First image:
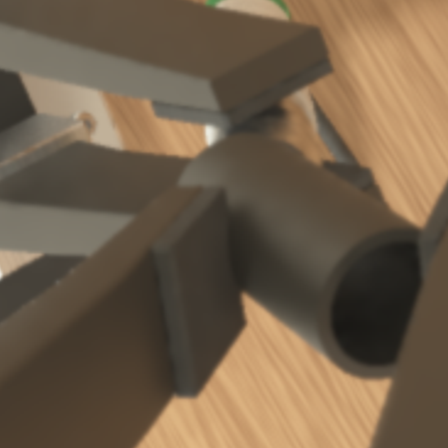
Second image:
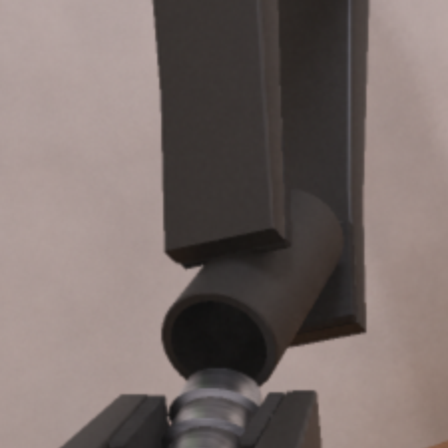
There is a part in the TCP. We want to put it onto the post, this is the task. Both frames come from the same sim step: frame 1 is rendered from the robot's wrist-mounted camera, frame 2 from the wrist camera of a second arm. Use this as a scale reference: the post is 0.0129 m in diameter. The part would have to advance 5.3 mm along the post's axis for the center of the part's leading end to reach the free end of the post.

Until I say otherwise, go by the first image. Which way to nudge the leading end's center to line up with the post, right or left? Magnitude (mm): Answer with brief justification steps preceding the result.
Leading end at [240, 199], post at [269, 179]
Gap along the axis ≈ 5.3 mm
Pushed straight on, it lands at [238, 184]
Its miss has a component of 31.3 px left
Scale that way ≈ 8.69 px/mm
Offset = 31.3 / 8.69 = 3.6 mm
Final answer: 3.6 mm right
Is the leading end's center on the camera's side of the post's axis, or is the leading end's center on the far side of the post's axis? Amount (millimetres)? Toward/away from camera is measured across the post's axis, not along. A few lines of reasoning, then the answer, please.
The first image: leading end at [240, 199], post at [269, 179]
The second image: leading end at [218, 345], post at [223, 392]
Let g be the gap along the axis, d the offset away from the first image's camera, and s the offset to the right in the first image
s ≈ -3.6 mm
In the first image it looks 1.8 mm out along the axis: 0.33 g + 0.94 d + 0.02 s = 1.8
In the second image it looks 6.1 mm out along the axis: 0.78 g + 0.33 d - 0.52 s = 6.1
Solving: g = 5.4 mm, d = 0.1 mm
Final answer: 0.1 mm to the far side
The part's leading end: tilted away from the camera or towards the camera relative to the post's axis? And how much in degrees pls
1 degree towards
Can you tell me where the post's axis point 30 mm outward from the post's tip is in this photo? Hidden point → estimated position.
[284, 274]
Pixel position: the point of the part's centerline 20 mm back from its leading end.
[316, 252]
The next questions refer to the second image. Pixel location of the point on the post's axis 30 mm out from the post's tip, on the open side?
[254, 236]
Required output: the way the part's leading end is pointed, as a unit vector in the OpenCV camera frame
[-0.12, 0.48, -0.87]
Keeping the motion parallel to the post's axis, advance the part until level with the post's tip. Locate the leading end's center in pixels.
[212, 375]
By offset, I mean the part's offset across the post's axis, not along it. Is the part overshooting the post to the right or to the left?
left
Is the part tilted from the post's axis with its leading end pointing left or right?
left
